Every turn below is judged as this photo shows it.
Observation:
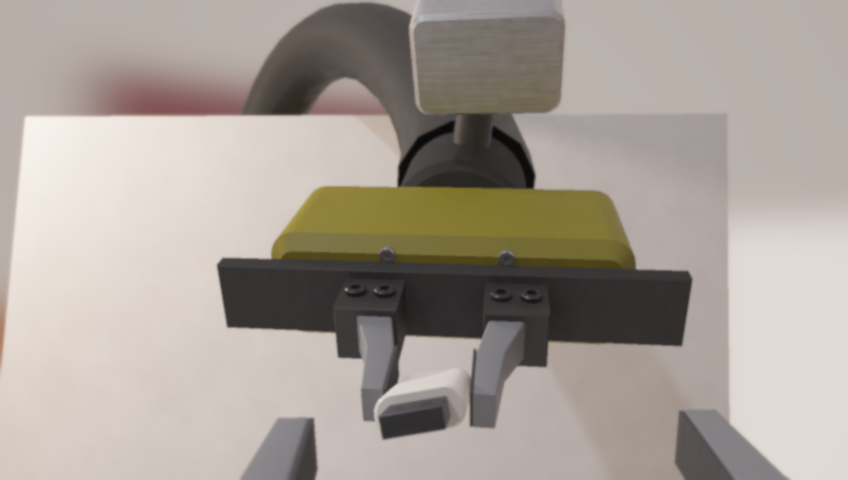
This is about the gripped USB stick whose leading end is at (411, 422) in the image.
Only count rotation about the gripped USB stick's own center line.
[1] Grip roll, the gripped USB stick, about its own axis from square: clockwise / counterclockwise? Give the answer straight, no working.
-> counterclockwise
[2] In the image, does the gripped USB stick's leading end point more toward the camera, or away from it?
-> toward
